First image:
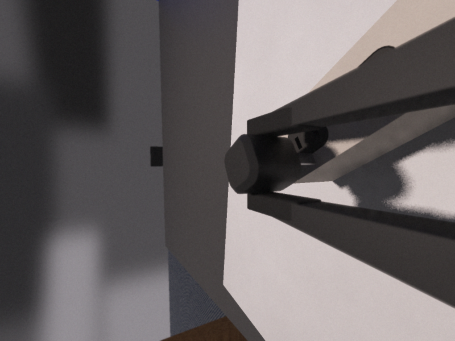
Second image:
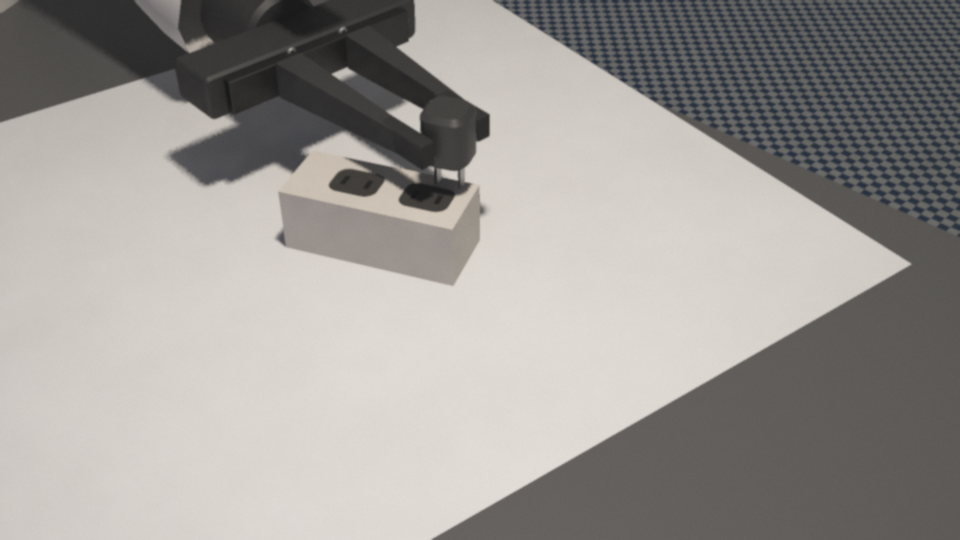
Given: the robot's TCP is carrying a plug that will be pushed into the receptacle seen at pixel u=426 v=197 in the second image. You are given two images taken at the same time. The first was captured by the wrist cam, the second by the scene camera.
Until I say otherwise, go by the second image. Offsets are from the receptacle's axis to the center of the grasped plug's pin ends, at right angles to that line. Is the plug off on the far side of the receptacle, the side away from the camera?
Yes
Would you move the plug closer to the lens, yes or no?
Yes
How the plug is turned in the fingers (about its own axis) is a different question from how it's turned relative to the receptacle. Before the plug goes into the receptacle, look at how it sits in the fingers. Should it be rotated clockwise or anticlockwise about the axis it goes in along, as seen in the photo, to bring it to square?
It should be rotated clockwise.
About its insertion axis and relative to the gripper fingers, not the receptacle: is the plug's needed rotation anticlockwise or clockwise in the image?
clockwise
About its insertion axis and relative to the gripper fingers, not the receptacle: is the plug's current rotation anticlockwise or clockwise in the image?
anticlockwise
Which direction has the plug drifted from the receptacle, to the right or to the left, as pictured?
It has drifted to the right.
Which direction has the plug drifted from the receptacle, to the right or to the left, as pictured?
It has drifted to the right.
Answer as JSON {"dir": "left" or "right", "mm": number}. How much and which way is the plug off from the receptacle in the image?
{"dir": "right", "mm": 12}
